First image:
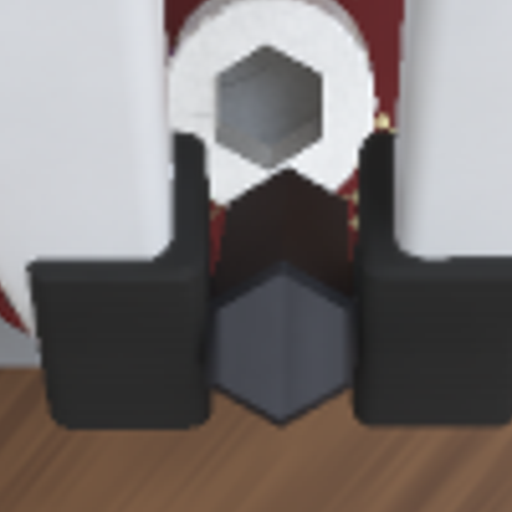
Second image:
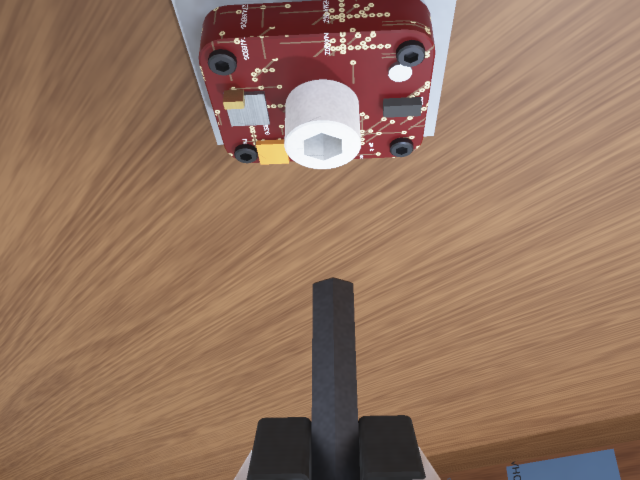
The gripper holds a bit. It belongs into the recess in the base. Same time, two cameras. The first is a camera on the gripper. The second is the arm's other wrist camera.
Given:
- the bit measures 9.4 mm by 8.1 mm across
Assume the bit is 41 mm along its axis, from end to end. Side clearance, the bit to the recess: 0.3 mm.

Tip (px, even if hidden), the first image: [287, 233]
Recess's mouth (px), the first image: [267, 108]
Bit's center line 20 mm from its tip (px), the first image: [284, 282]
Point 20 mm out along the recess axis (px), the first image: [264, 154]
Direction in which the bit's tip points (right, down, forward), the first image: [0.06, -0.36, 0.93]
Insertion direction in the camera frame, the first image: [0.05, -0.41, 0.91]
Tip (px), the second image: [333, 286]
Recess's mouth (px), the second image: [322, 147]
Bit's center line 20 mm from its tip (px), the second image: [334, 381]
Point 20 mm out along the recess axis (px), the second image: [323, 222]
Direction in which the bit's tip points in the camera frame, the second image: [0.00, -0.84, 0.55]
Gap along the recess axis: 33.6 mm
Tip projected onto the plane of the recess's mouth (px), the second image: [330, 155]
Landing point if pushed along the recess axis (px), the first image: [288, 146]

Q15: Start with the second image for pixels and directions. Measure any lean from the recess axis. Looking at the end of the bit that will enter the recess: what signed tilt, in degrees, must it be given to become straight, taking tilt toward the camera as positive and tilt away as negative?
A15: 3.3°

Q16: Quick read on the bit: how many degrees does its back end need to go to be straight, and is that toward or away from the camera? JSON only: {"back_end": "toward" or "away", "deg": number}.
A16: {"back_end": "away", "deg": 3.3}

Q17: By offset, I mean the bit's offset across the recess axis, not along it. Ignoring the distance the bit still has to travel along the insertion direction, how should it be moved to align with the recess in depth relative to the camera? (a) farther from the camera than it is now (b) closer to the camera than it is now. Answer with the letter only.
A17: b

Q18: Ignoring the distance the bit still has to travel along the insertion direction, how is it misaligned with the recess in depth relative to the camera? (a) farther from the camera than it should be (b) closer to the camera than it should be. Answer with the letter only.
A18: a

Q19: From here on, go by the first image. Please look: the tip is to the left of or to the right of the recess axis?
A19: Right

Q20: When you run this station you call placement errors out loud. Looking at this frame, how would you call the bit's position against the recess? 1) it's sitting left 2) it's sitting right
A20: 2
